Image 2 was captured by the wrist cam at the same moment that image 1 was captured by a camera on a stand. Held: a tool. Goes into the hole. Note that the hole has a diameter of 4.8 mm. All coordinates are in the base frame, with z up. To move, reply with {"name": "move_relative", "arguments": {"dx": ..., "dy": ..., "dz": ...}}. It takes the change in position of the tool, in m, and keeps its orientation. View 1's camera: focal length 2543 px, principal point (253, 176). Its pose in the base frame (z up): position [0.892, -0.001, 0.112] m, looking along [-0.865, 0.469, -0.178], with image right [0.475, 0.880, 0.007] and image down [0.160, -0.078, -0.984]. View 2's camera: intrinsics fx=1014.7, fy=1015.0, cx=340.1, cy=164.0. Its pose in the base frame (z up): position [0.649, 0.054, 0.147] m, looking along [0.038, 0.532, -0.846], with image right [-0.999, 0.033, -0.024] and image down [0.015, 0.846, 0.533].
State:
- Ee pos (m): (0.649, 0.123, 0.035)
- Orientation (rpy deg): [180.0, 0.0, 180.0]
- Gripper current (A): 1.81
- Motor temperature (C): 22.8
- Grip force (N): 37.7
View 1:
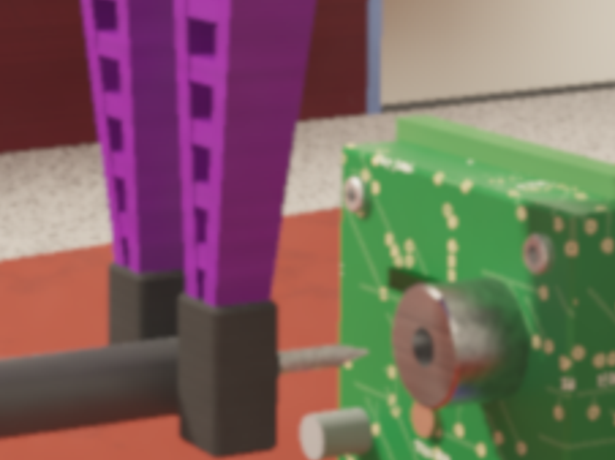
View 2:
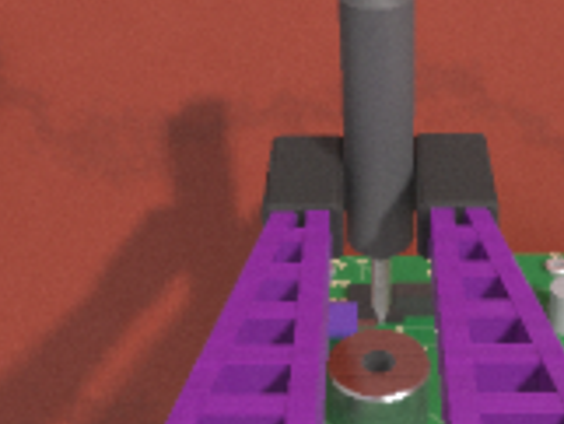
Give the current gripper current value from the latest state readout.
1.81 A
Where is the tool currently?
(0.649, 0.123, 0.035)
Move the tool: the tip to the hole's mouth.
{"name": "move_relative", "arguments": {"dx": 0.001, "dy": 0.007, "dz": 0.000}}
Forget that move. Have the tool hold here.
{"name": "move_relative", "arguments": {"dx": 0.000, "dy": 0.000, "dz": 0.000}}
